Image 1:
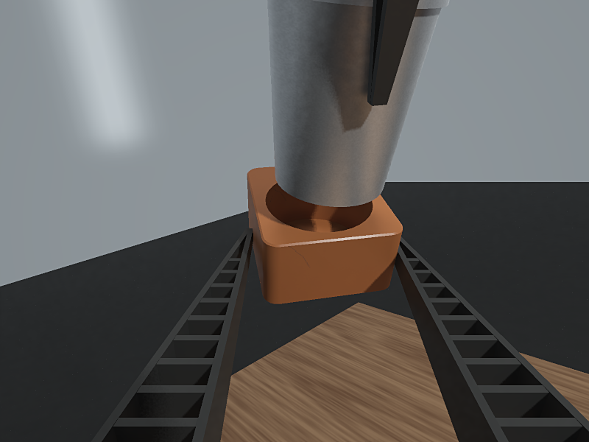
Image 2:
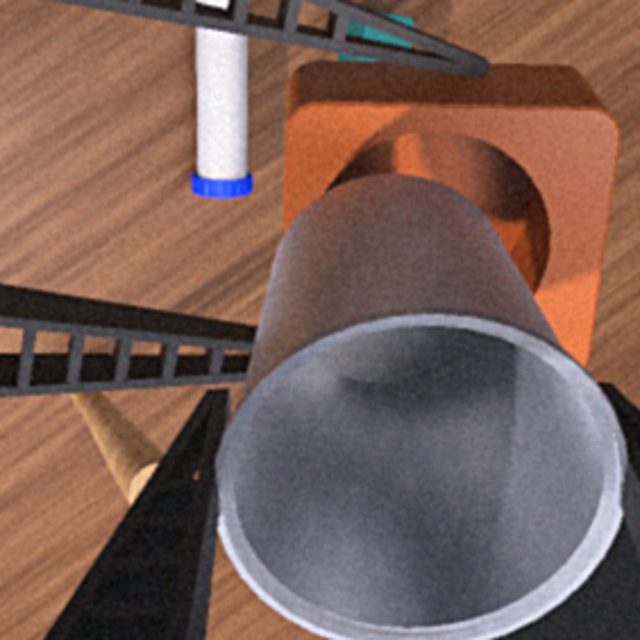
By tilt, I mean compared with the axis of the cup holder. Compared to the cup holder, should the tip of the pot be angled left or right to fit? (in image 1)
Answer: Right.
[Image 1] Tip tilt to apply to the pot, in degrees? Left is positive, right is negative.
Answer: -2°
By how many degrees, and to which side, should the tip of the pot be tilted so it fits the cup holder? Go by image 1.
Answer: 2° to the right
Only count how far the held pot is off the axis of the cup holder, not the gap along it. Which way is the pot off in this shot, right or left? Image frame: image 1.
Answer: It's off to the right.
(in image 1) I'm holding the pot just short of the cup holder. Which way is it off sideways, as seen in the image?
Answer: Right.
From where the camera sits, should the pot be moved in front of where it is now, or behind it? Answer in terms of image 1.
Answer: behind
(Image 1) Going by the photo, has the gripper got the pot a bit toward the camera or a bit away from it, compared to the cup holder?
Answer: A bit toward the camera, 7.4 mm.
